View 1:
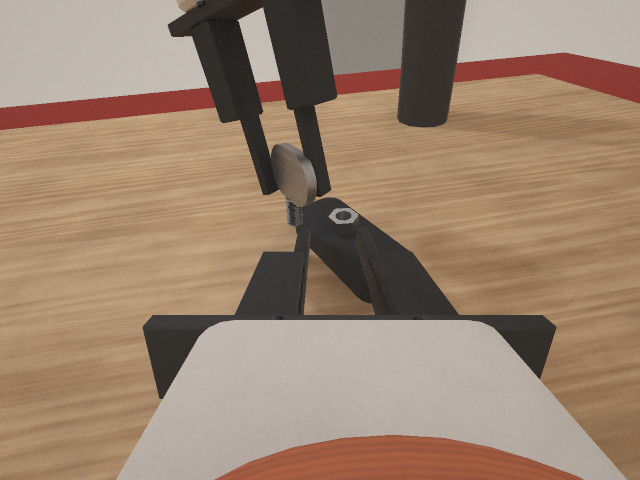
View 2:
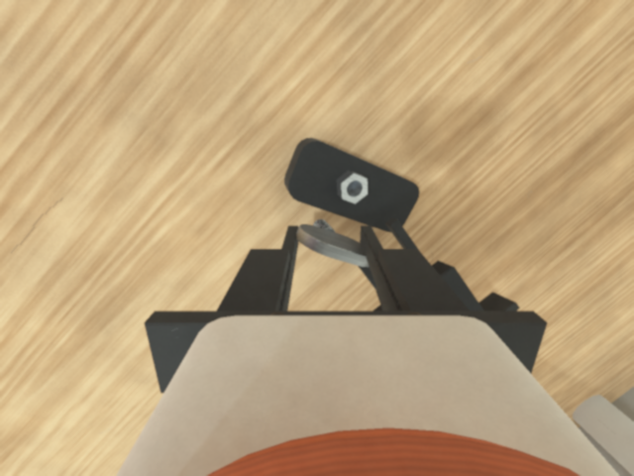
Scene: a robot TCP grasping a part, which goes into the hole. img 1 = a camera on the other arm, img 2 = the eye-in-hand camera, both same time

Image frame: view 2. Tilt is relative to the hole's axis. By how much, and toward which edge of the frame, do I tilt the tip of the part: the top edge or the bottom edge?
5.2° toward the top edge
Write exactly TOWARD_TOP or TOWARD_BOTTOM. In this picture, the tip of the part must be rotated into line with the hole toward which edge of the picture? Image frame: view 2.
TOWARD_TOP
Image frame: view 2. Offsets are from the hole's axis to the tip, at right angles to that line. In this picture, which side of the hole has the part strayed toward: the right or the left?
It has strayed toward the left.
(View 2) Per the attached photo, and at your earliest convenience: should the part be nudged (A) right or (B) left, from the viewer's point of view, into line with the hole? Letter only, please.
A
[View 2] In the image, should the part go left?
No
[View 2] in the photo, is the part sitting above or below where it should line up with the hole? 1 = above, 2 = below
2
